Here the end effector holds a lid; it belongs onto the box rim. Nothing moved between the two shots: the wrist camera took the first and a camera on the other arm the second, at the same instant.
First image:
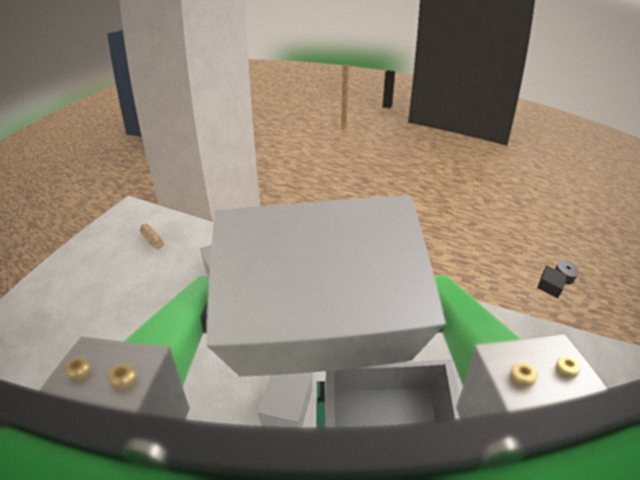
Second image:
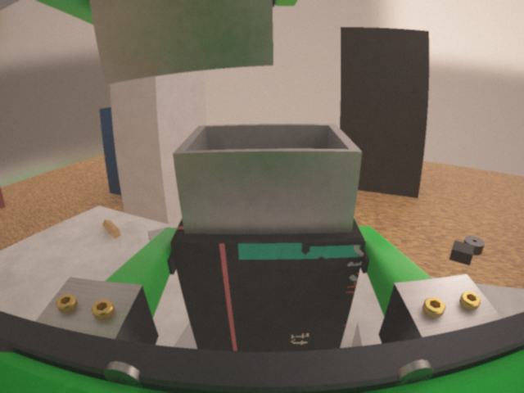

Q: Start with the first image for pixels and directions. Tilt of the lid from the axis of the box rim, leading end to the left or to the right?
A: Left

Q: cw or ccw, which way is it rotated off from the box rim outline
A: ccw

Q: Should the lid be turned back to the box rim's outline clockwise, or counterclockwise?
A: clockwise

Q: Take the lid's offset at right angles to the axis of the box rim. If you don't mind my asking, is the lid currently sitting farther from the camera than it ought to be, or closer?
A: farther

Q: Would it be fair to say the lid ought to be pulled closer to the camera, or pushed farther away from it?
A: pulled

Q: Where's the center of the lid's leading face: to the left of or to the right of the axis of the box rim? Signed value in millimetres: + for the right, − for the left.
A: -24.8

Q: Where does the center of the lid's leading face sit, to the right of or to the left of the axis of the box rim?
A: Left

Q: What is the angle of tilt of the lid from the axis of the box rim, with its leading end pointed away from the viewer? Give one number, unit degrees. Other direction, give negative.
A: 12.1

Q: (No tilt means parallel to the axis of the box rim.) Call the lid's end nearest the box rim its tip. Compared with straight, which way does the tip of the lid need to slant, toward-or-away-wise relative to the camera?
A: Toward the camera

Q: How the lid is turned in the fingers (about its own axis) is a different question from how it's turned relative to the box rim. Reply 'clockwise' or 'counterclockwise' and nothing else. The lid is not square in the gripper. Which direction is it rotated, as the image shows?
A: counterclockwise

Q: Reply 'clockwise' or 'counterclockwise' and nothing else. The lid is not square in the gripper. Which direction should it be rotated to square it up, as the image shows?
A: clockwise
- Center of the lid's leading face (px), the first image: (320, 315)
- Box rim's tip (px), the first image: (395, 402)
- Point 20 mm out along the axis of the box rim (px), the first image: (410, 374)
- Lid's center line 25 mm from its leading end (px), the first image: (320, 272)
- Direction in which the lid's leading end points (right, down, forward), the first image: [0.01, 0.54, 0.84]
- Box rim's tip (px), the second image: (267, 135)
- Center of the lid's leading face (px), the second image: (193, 60)
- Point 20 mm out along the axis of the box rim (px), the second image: (266, 51)
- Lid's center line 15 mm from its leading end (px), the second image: (187, 10)
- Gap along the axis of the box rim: 18.9 mm
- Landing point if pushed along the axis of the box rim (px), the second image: (197, 122)
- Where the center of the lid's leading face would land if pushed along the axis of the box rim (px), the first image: (320, 349)
